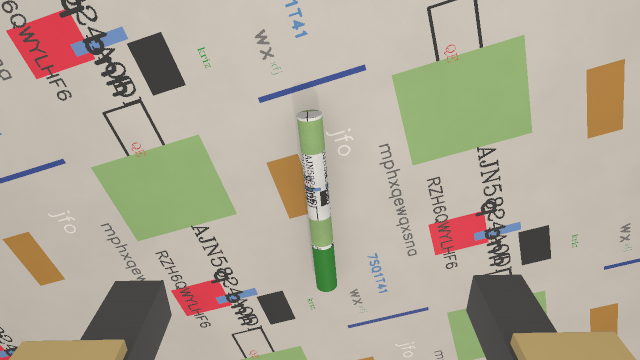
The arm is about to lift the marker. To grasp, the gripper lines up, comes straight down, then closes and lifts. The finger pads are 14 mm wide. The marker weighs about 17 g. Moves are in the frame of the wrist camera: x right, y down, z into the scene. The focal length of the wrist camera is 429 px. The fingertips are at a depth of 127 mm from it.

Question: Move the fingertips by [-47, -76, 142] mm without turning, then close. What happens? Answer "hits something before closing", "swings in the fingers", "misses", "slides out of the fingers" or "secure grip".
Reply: hits something before closing
